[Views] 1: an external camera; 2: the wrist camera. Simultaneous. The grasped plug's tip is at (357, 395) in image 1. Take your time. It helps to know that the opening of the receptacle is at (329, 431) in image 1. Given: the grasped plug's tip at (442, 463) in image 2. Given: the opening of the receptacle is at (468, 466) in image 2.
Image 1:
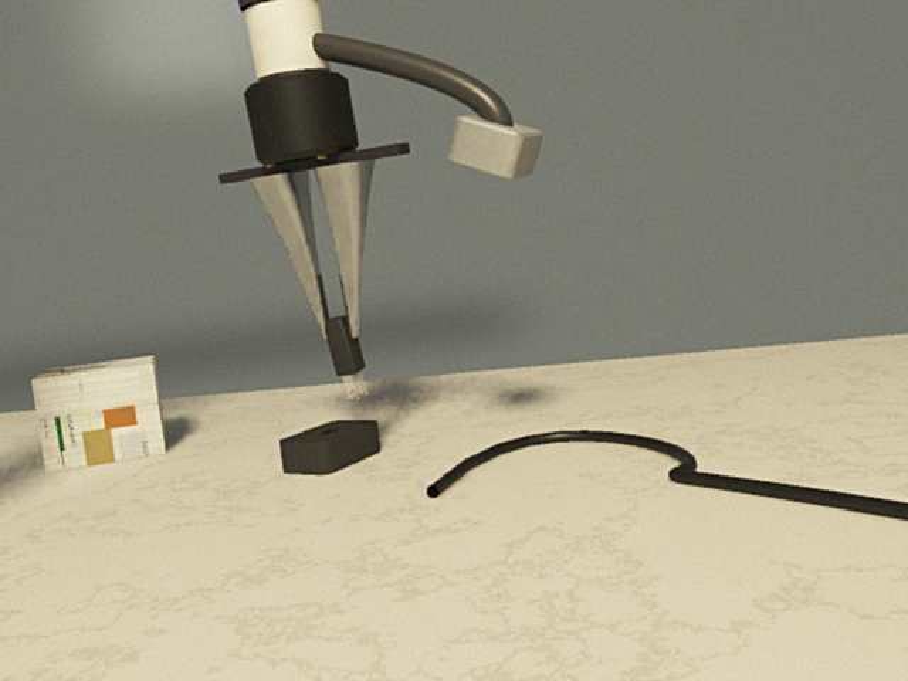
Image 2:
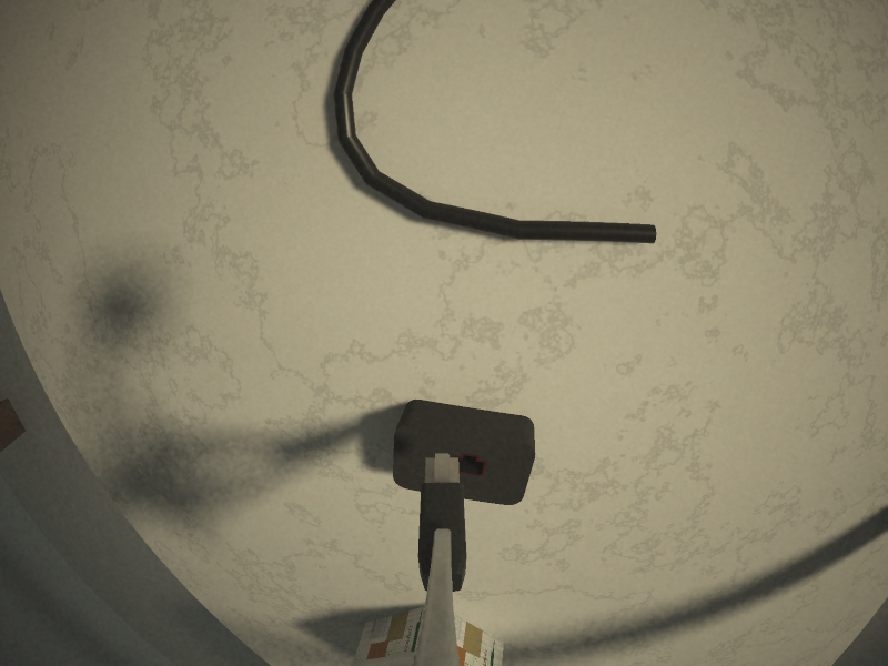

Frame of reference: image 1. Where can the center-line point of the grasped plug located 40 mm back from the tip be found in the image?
(340, 332)
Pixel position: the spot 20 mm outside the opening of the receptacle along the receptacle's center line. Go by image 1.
(325, 399)
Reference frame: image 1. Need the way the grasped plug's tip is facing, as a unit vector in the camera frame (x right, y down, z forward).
[0.23, 0.95, 0.20]
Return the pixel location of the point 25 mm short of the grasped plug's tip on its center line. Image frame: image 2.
(442, 518)
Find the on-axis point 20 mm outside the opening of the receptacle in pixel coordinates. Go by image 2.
(463, 500)
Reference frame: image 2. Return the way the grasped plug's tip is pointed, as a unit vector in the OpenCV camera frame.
[-0.03, -0.47, 0.88]
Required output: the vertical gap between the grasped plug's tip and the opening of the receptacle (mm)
20.0 mm
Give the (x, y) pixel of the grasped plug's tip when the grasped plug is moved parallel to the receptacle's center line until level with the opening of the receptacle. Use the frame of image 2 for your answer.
(449, 430)
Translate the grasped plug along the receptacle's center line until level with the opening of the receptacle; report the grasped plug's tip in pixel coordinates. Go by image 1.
(361, 428)
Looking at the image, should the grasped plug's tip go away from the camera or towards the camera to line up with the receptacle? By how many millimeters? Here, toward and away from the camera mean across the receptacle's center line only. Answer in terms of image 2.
Away, 17.0 mm
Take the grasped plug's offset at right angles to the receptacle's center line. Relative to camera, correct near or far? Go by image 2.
Far
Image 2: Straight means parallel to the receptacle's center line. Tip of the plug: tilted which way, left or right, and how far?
9° to the left
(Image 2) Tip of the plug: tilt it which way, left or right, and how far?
9° to the right
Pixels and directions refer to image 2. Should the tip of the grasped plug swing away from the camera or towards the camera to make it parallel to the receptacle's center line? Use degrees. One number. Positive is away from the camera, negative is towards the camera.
3
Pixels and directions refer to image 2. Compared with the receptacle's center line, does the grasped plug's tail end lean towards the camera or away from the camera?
Away
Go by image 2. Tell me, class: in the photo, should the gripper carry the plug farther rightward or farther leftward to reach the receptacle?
It should carry it farther rightward.
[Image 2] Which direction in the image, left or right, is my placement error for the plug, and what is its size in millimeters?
Left, 10.2 mm
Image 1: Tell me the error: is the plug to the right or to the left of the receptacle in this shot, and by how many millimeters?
To the right, 19.6 millimeters
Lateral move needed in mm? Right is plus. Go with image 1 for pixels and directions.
-19.6 mm
